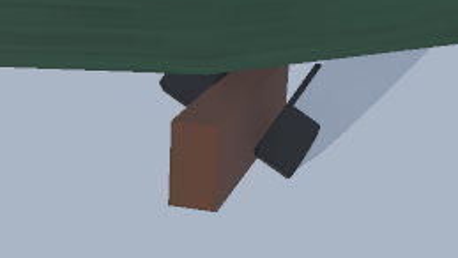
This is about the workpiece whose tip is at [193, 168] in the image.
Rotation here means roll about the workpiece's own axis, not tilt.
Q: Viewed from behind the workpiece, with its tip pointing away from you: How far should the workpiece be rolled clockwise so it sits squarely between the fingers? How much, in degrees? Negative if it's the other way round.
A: -29
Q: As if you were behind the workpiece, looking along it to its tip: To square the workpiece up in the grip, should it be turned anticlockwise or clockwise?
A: Anticlockwise
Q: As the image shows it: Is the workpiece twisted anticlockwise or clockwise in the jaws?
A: Anticlockwise
